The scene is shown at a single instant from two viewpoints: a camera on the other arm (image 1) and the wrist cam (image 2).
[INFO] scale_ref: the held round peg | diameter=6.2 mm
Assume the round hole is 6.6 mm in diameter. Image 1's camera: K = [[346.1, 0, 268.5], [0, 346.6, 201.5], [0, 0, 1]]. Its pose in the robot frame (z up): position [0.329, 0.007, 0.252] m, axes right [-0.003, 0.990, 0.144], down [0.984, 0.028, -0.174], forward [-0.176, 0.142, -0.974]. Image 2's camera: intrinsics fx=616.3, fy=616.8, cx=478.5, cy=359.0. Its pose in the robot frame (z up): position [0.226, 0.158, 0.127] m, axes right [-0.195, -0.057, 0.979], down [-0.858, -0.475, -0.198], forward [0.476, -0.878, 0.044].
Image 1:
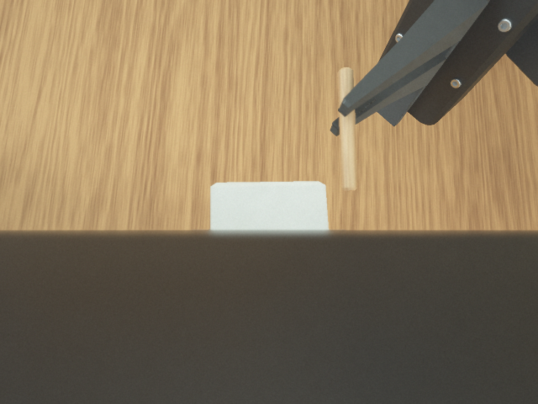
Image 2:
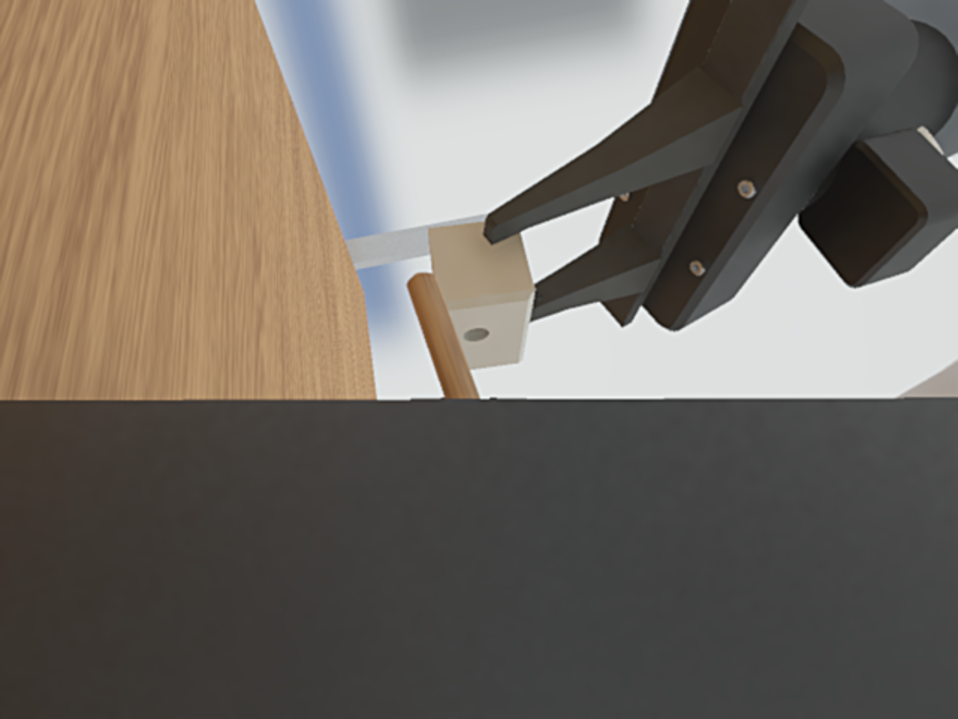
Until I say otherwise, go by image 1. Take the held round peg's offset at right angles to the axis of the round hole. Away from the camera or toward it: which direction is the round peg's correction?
Toward the camera.
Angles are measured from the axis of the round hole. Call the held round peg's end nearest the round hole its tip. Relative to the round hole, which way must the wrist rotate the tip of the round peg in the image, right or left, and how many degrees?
Right, 1.8 degrees
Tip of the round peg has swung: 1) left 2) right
1
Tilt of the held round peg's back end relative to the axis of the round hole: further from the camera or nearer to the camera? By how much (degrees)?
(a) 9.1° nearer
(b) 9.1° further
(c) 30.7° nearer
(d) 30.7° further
a
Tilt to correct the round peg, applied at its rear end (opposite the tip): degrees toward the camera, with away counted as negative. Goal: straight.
-9.1°
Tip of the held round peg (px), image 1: (349, 190)
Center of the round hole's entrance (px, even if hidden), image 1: (274, 190)
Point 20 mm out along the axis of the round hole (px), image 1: (272, 137)
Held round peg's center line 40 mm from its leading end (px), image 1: (346, 90)
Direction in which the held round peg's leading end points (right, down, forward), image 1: [0.02, 1.00, -0.04]
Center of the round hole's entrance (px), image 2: (476, 334)
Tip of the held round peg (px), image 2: (419, 277)
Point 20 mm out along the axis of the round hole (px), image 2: (490, 408)
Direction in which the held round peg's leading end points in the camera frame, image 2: [-0.32, -0.85, 0.43]
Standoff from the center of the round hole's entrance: 2.5 mm
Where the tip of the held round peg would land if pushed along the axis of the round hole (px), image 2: (418, 267)
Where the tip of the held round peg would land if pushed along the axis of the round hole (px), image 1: (350, 196)
